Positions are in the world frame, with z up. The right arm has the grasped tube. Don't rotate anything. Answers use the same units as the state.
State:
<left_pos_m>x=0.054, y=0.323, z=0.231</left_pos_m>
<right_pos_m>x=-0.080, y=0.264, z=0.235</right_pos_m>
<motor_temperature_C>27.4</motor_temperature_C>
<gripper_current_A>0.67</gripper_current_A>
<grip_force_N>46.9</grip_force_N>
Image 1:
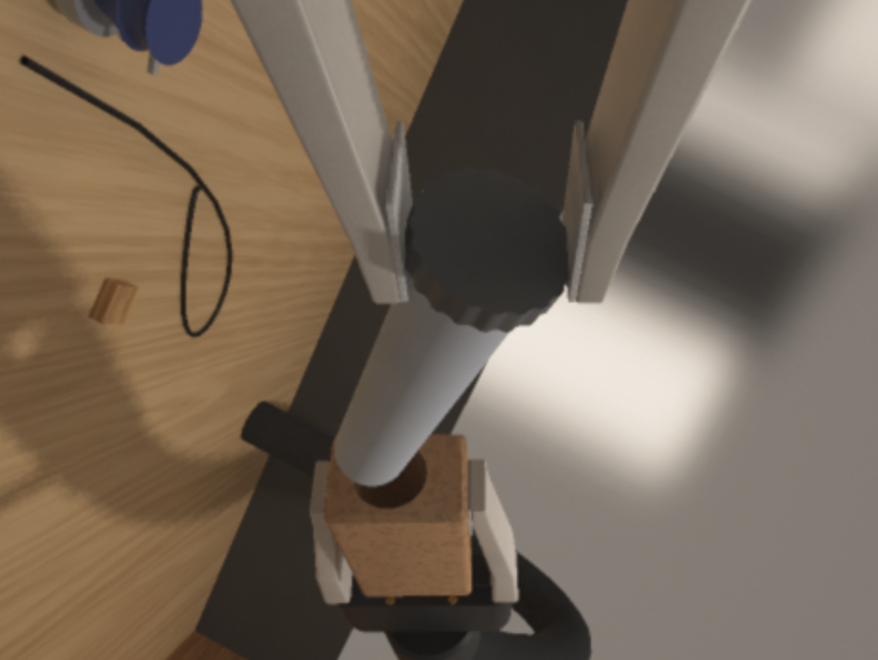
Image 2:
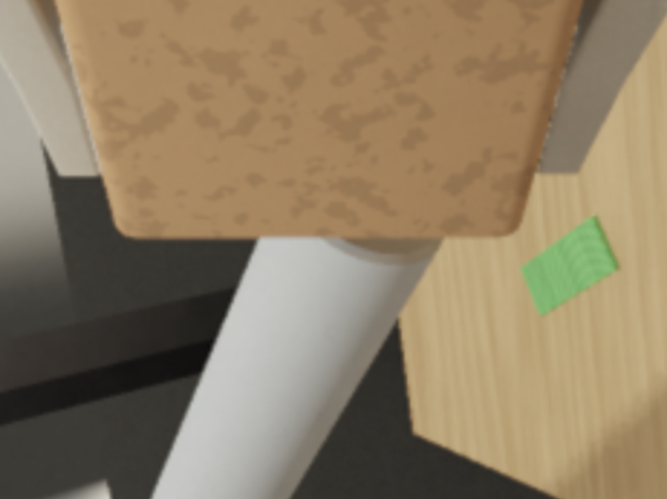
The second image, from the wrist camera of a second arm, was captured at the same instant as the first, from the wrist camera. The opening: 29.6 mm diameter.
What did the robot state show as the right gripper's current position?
x=-0.080, y=0.264, z=0.235
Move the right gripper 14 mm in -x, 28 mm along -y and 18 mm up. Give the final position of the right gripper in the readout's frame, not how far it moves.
x=-0.094, y=0.236, z=0.253
